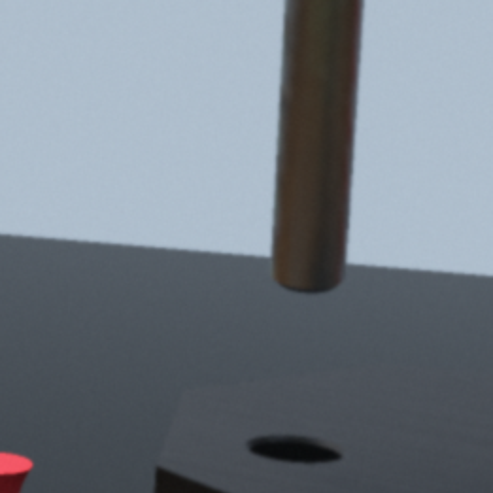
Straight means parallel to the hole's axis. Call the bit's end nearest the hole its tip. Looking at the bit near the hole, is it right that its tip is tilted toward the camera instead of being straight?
No
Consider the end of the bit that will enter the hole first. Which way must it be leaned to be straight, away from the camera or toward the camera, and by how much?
Toward the camera, 11°
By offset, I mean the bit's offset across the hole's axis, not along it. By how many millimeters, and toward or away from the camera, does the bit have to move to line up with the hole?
3 mm toward the camera.
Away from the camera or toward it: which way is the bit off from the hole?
away
